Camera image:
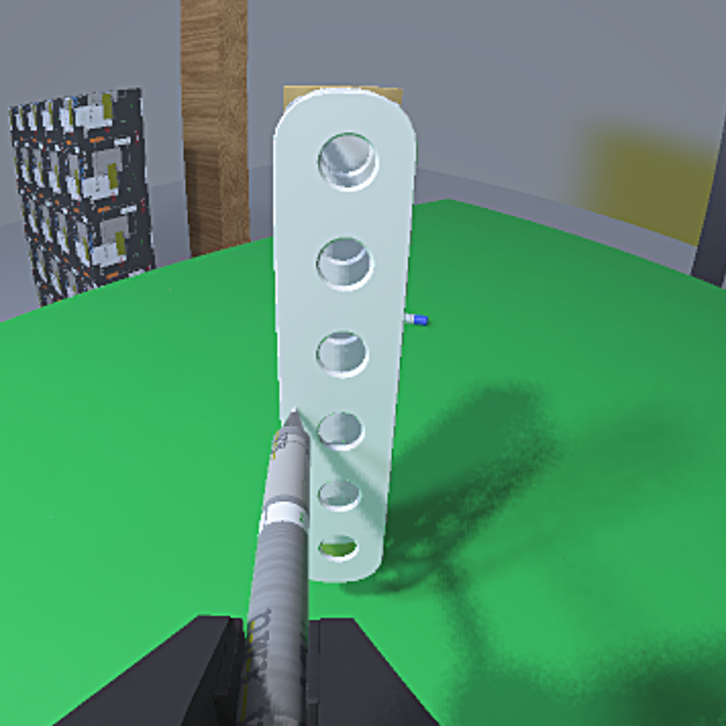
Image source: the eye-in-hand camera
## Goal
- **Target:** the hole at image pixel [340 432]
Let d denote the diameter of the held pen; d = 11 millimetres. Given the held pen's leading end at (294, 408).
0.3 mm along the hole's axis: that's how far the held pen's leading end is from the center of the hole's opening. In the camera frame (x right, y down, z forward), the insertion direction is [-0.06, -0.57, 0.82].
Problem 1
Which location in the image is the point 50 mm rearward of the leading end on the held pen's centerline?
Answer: (287, 490)

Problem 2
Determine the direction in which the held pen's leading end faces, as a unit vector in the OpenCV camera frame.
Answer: [-0.07, -0.41, 0.91]

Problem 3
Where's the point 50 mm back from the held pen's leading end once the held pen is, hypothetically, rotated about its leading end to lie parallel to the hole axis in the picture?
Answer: (287, 519)

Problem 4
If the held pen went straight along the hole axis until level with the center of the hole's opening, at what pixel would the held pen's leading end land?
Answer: (295, 407)

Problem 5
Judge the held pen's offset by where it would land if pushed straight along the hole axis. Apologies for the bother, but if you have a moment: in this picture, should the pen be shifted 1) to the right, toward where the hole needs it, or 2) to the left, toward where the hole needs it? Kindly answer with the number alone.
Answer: 1

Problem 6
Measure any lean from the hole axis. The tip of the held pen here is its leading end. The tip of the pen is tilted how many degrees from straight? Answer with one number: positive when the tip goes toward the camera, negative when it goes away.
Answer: -11°

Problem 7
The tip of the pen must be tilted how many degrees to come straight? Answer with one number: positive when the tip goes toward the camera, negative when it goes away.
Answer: +11°

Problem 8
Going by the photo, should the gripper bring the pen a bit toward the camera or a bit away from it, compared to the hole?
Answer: A bit away from the camera, 9.6 mm.

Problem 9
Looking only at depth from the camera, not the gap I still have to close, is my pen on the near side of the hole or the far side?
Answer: It's on the near side.

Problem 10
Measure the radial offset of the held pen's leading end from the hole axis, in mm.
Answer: 18.0 mm
